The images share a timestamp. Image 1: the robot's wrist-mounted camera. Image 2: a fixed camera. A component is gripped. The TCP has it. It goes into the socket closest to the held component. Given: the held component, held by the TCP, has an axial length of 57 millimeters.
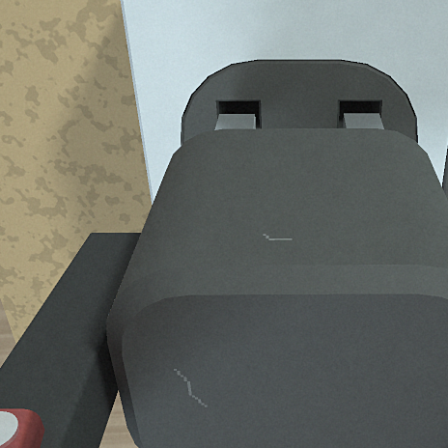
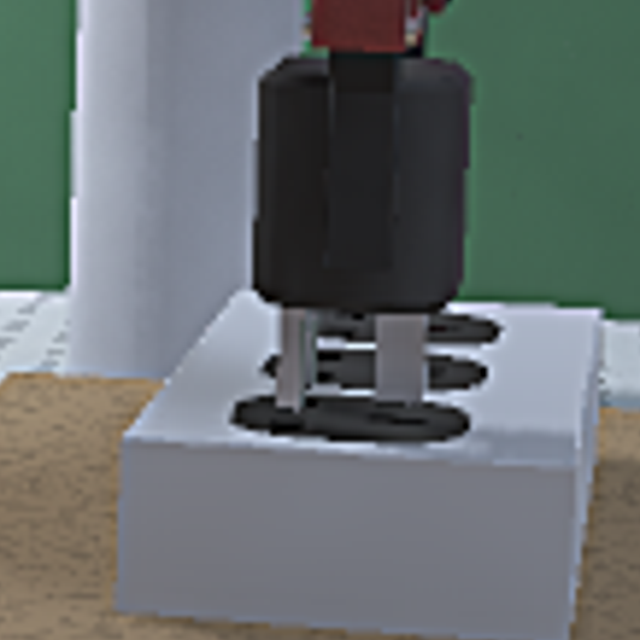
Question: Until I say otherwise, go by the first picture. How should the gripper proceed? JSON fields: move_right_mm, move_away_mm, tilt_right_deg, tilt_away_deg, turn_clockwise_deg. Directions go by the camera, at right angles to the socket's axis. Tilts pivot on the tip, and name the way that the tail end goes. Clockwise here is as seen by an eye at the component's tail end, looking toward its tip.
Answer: {"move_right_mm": 0.0, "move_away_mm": -0.3, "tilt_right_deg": 0, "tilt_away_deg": 0, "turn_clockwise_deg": 0}
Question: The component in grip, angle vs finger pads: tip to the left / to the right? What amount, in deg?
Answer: 0.5° left
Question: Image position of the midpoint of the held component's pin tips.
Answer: [299, 171]
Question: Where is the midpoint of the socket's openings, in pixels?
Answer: [299, 162]
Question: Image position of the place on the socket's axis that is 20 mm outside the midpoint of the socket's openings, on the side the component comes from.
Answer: [299, 215]
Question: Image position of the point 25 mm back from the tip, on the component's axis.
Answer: [300, 242]
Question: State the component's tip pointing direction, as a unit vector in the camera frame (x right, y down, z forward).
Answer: [-0.01, -0.56, 0.83]
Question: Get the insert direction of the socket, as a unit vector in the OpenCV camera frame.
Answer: [0.00, -0.56, 0.83]
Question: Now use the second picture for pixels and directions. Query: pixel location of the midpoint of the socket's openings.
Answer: [350, 417]
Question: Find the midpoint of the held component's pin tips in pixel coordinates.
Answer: [353, 400]
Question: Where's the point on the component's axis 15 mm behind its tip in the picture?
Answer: [357, 313]
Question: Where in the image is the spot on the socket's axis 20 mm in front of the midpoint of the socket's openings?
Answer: [355, 301]
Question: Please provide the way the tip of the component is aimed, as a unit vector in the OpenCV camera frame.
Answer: [-0.02, 0.99, 0.13]
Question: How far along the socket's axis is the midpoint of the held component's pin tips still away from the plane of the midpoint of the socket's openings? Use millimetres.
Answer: 3 mm
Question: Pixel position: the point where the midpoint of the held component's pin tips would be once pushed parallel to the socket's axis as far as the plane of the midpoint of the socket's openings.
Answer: [352, 417]
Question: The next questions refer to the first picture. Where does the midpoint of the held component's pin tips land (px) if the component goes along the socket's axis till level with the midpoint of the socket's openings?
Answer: [299, 164]
